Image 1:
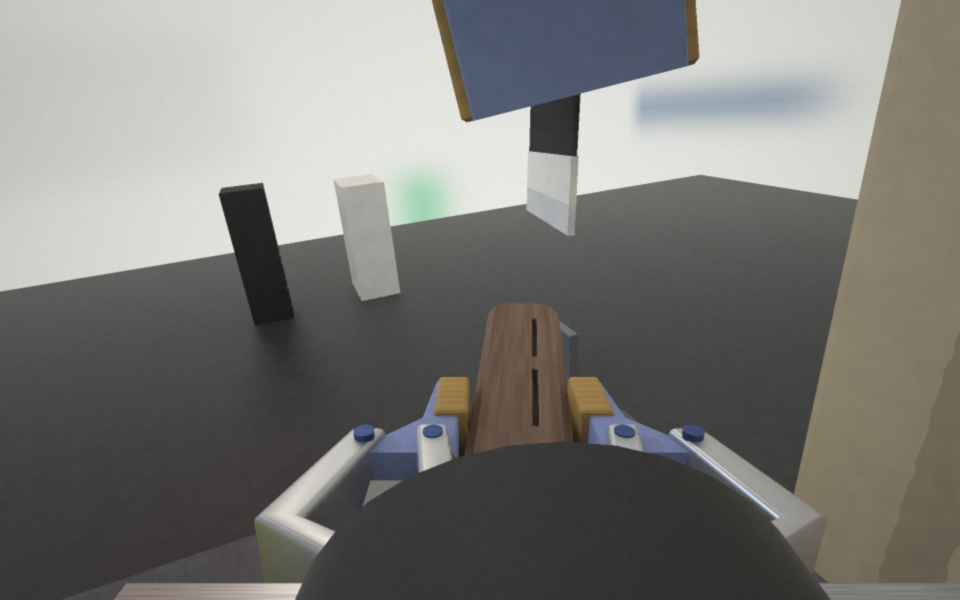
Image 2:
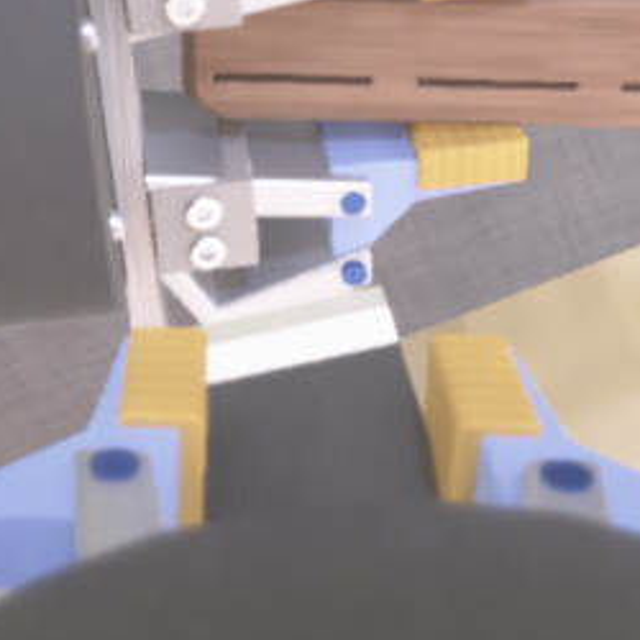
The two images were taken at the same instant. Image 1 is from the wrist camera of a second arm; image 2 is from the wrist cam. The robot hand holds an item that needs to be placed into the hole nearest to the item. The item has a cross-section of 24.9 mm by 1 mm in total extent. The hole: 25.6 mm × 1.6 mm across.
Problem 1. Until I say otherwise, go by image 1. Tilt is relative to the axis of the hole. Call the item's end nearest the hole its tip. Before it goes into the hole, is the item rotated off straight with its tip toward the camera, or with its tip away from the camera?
It's rotated with its tip toward the camera.
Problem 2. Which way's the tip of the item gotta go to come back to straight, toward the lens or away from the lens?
Away
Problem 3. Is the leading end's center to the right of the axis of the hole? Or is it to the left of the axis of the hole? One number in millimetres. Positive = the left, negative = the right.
0.5
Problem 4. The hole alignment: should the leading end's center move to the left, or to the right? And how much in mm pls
Right, 0.5 mm
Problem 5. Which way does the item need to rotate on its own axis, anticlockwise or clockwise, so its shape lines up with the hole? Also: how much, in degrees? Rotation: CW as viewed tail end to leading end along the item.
Clockwise, 13°
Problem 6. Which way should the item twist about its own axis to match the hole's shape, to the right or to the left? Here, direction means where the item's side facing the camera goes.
Left
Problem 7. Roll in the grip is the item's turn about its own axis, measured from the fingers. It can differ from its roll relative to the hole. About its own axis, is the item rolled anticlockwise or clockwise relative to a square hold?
Anticlockwise
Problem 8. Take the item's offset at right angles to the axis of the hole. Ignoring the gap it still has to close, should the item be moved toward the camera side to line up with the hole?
No
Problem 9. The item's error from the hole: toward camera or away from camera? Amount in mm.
Toward camera, 3.2 mm.
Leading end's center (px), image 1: [546, 220]
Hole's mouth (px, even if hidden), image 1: [536, 487]
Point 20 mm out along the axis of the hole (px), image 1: [540, 408]
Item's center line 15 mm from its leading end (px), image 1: [550, 117]
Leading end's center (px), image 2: [281, 310]
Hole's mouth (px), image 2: [292, 80]
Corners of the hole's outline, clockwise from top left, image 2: [212, 73], [372, 77], [371, 86], [212, 82]
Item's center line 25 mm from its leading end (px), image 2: [314, 464]
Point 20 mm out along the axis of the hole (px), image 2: [296, 148]
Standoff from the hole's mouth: 57.6 mm
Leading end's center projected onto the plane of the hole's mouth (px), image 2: [272, 76]
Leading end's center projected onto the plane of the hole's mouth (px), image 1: [533, 498]
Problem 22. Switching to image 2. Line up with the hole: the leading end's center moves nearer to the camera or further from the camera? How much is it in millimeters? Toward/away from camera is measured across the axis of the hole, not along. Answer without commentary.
Further, 1.0 mm
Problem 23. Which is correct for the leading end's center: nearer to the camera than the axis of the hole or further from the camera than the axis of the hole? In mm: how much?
Nearer, 1.0 mm
